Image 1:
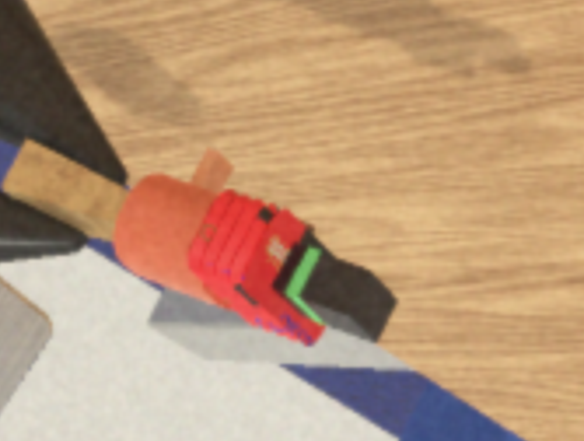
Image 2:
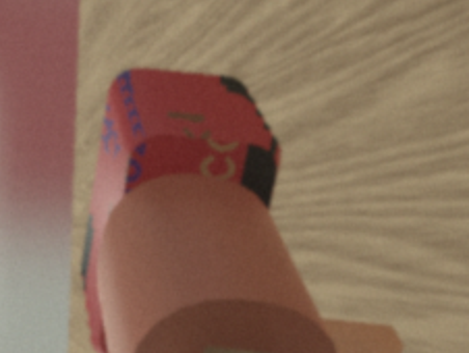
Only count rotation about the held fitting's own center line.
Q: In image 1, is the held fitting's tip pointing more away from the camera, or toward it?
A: toward
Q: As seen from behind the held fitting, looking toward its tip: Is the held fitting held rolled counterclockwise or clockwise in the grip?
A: clockwise
